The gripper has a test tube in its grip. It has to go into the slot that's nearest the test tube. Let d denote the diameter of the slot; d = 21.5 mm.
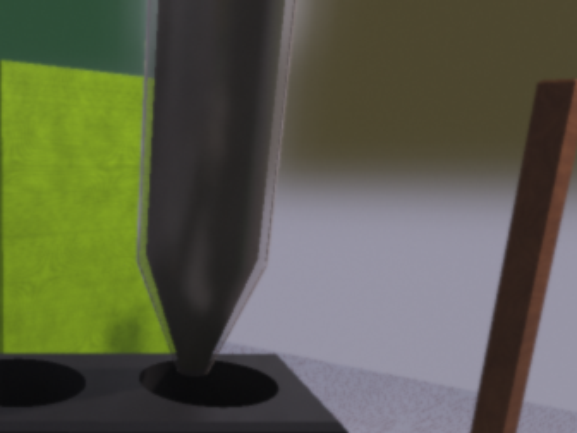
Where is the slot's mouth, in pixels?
[207, 381]
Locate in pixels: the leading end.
[192, 370]
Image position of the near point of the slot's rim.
[206, 406]
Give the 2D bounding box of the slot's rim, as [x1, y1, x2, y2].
[138, 359, 278, 407]
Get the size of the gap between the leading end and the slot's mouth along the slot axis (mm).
0.2 mm
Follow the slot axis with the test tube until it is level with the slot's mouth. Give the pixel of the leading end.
[192, 371]
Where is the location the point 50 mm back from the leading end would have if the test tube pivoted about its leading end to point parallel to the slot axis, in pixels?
[223, 25]
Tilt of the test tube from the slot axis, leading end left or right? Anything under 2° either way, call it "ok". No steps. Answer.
ok
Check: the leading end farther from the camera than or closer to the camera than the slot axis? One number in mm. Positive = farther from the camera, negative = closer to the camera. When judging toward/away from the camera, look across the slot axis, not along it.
+3.8
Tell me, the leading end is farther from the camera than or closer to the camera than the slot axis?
Farther
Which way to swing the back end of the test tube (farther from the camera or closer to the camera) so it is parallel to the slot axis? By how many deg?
0°
